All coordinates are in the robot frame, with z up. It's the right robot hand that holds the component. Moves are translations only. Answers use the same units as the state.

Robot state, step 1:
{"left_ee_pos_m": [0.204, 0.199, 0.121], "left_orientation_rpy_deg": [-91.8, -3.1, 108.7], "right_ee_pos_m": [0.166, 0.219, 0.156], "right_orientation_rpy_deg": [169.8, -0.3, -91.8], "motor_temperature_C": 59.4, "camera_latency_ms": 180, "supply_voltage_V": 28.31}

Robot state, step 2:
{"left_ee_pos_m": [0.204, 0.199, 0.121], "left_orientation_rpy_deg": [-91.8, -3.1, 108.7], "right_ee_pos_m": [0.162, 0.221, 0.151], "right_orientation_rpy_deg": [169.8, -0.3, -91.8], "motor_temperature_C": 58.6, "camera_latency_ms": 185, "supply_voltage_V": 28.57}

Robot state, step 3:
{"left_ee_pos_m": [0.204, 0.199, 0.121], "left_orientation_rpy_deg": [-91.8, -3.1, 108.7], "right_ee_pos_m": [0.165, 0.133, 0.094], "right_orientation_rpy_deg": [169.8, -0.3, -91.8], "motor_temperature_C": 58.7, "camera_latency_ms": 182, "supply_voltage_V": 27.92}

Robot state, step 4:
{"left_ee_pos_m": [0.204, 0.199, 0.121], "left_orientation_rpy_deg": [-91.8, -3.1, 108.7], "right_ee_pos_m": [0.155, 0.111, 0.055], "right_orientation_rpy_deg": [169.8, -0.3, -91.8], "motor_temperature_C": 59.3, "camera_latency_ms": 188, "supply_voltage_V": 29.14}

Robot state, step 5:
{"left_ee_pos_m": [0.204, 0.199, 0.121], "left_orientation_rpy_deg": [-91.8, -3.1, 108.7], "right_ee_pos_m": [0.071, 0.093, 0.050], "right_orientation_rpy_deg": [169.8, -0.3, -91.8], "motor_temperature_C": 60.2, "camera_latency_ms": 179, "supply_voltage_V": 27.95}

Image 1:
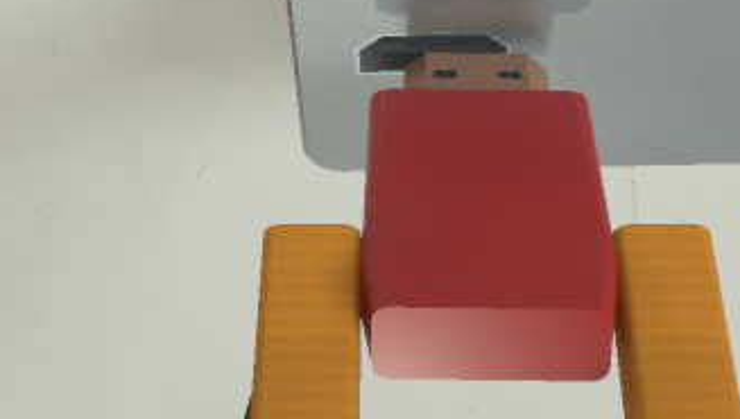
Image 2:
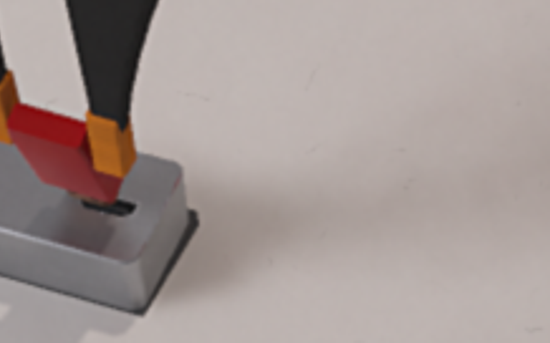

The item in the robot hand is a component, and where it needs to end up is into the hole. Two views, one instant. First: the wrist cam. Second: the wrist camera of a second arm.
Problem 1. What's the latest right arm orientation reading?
[169.8, -0.3, -91.8]
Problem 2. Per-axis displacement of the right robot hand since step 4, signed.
[-0.084, -0.018, -0.005]
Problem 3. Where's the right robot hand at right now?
[0.071, 0.093, 0.050]
